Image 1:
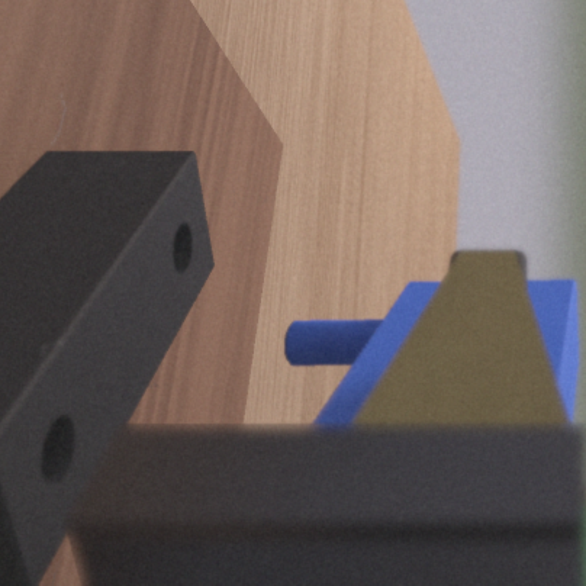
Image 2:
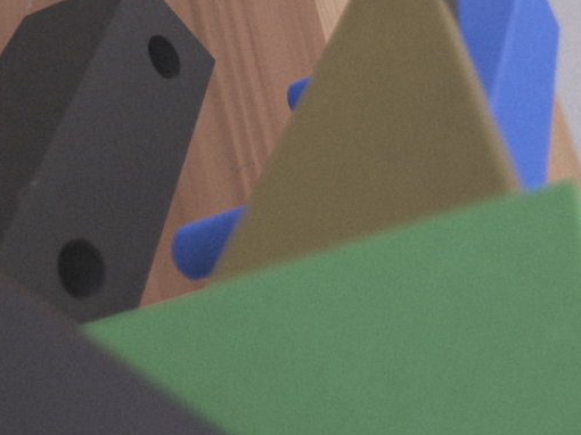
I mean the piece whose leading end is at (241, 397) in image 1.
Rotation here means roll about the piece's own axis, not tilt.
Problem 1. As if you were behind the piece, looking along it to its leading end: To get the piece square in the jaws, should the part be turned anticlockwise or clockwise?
anticlockwise

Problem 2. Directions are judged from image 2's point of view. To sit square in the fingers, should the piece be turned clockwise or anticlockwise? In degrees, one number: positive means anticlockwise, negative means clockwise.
19

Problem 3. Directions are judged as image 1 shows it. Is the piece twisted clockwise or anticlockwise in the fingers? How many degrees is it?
clockwise, 19°

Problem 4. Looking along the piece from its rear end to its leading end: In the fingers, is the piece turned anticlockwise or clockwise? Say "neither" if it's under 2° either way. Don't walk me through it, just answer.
clockwise
